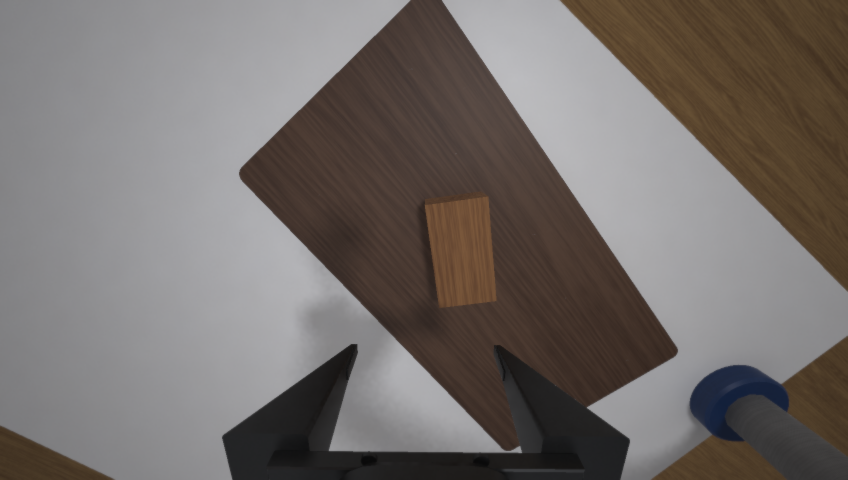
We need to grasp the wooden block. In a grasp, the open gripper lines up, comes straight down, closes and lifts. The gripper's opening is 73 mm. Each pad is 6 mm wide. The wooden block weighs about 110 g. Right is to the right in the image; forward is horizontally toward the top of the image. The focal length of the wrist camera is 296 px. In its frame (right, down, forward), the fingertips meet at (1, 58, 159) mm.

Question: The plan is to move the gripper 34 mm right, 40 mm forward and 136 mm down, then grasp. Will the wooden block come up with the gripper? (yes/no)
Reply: yes

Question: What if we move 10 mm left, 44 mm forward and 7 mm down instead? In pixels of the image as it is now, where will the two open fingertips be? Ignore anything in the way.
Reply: (337, 266) and (477, 267)

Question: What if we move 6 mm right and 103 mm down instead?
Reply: (390, 273) and (474, 274)
